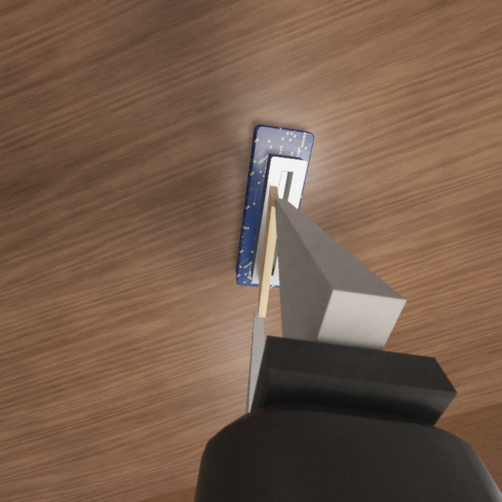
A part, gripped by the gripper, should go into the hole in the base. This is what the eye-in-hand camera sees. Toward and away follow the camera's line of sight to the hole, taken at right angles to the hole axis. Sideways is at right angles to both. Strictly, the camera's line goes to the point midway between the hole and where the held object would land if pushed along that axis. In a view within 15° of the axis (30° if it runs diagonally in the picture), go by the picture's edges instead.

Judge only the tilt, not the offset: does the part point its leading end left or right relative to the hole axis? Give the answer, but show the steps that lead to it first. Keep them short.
Leading end at (267, 238)
30 mm back along its center line: (267, 262)
If it were straight, that would be at (274, 259)
The difference has a component of 6.9 px left
At about 1.86 px/mm, that's 6.9 / 1.86 = 3.7 mm
Its back end leans asin(3.7 / 30) = 7° that way, so its leading end points right
Answer: right
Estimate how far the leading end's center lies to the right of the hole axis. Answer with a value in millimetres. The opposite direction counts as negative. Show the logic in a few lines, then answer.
Leading end at (267, 238), hole at (277, 227)
Gap along the axis ≈ 3.1 mm
Pushed straight in, it lands at (266, 236)
Its miss has a component of 13.0 px left
Scale that way ≈ 1.59 px/mm
Offset = 13.0 / 1.59 = 8.2 mm
Answer: -8.2
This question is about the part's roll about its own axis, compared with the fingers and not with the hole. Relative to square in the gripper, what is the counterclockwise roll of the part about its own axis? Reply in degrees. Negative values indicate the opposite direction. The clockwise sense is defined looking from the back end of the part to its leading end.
3
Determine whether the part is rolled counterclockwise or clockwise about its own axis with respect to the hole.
counterclockwise
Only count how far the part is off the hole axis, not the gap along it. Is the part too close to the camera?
No.
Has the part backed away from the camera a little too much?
Yes
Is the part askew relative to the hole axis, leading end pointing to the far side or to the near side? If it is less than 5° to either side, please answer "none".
none
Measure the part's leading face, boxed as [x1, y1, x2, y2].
[258, 185, 277, 282]
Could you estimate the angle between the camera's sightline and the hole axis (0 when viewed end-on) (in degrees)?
22°
